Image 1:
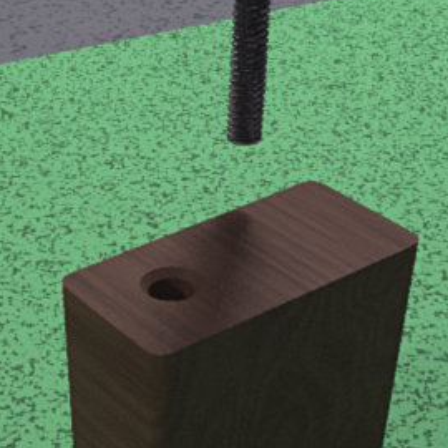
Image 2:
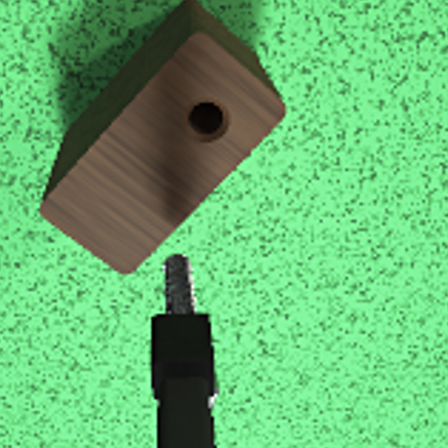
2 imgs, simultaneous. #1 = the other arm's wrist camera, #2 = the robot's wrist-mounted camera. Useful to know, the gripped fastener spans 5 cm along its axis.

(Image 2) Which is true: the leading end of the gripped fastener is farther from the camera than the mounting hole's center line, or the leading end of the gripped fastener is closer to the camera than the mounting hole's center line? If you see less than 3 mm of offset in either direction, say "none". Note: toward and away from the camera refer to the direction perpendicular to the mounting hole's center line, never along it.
farther
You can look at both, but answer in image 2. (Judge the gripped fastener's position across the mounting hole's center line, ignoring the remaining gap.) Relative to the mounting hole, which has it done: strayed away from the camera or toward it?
away
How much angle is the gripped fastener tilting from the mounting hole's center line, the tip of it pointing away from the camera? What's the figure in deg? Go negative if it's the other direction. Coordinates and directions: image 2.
-6
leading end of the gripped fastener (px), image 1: (244, 140)
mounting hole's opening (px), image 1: (171, 283)
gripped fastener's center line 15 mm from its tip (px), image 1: (248, 69)
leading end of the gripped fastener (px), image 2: (177, 264)
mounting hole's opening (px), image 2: (206, 120)
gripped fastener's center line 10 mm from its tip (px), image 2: (179, 287)
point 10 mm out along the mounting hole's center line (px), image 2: (209, 133)
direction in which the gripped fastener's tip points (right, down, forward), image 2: [-0.08, -0.43, 0.90]
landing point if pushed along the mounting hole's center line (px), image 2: (175, 239)
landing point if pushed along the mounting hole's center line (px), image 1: (241, 200)
